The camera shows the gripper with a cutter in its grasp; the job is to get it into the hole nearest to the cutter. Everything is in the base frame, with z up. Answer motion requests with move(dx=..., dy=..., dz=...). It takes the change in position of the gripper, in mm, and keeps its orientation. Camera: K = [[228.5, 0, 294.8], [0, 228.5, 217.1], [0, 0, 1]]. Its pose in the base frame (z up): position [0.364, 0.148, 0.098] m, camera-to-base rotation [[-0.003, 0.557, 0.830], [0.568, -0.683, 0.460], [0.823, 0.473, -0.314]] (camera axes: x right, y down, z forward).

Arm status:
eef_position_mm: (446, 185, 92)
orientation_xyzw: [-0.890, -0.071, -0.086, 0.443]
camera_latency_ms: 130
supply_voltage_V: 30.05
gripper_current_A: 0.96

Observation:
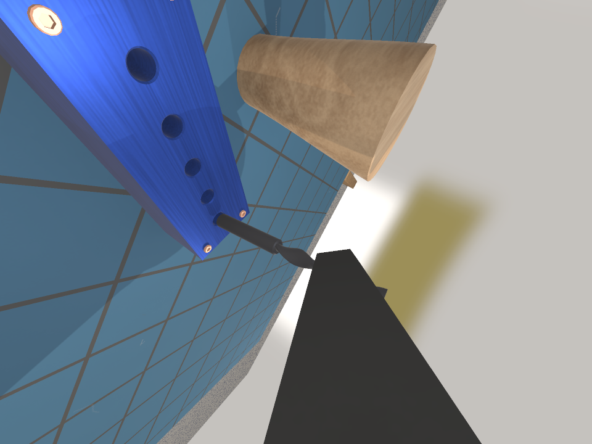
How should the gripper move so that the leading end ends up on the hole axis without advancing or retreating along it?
move(dx=1, dy=0, dz=0)
